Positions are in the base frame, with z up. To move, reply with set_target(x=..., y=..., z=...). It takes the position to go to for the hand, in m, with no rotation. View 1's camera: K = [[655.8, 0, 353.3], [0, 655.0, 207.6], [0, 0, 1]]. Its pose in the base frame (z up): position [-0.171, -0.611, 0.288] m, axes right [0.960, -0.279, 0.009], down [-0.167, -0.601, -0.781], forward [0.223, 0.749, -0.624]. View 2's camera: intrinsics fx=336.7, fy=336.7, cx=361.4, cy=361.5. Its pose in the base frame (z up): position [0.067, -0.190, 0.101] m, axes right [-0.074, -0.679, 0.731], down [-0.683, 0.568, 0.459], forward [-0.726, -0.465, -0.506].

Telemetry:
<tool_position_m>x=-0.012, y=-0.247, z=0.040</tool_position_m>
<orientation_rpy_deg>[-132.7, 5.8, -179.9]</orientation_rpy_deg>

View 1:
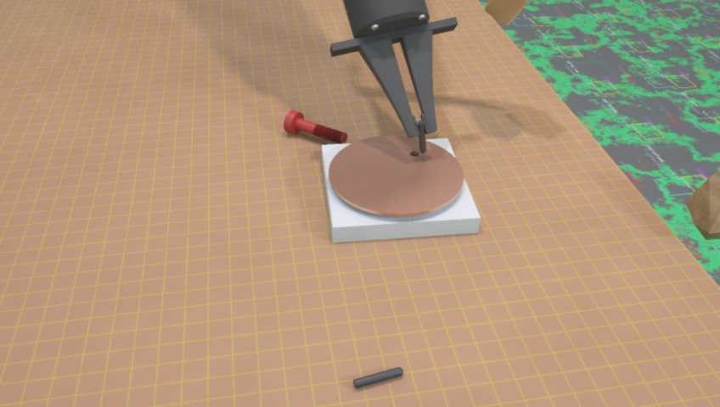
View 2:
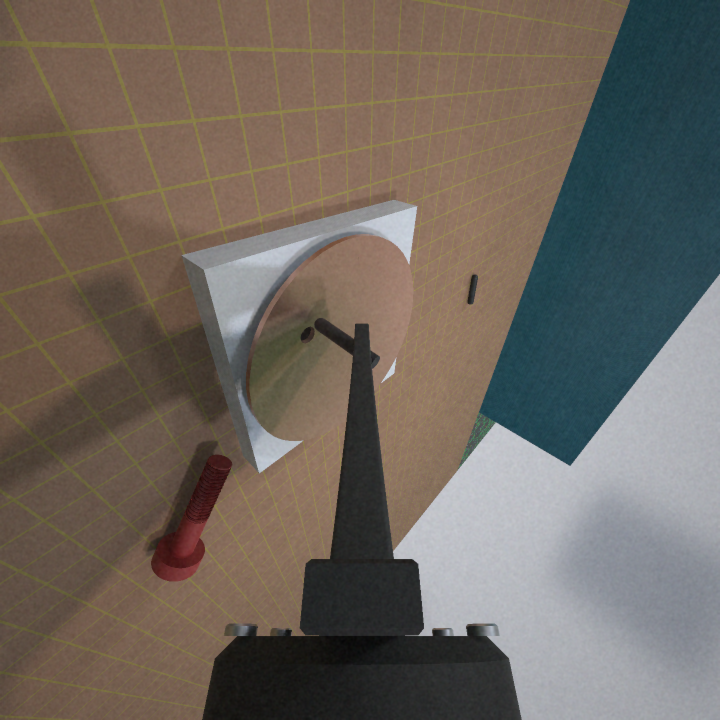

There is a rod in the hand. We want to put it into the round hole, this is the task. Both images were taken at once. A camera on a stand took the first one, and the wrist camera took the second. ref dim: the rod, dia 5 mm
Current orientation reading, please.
[-132.7, 5.8, -179.9]
